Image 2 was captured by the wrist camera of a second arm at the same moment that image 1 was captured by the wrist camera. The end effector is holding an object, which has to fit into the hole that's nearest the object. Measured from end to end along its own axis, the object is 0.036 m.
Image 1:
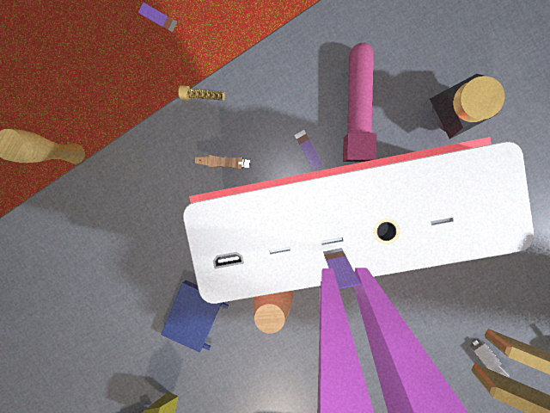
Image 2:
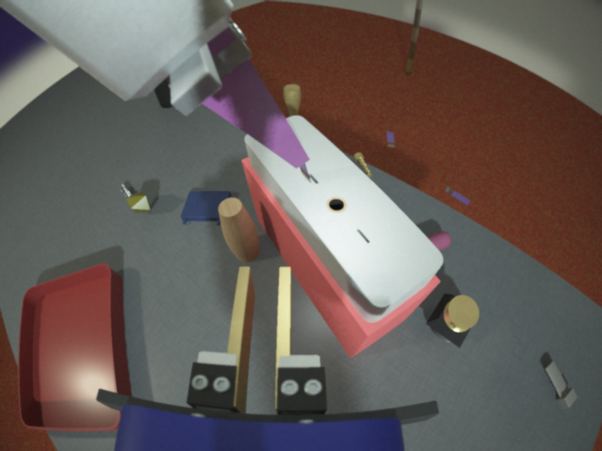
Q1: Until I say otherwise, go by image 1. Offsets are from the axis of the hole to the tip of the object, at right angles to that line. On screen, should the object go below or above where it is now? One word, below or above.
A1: above
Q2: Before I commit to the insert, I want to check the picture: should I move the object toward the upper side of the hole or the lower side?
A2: Move it toward the upper side in the picture.
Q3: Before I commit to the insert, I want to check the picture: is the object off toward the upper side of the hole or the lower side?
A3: It's off toward the lower side in the picture.
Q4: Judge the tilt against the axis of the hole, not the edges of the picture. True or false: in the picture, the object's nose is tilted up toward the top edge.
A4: True
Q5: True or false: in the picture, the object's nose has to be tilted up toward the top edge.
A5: False
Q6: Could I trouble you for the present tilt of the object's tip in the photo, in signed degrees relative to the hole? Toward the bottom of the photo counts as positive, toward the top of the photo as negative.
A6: -11°
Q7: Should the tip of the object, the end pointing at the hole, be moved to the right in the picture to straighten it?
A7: Yes
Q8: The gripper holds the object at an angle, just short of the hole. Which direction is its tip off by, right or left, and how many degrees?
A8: Left, 3 degrees
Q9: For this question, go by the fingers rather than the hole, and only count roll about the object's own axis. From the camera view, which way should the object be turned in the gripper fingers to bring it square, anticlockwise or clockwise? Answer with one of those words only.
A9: clockwise
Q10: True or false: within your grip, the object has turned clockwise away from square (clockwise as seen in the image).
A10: False
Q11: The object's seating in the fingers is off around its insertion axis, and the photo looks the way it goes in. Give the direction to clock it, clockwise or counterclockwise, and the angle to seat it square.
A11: clockwise, 12°
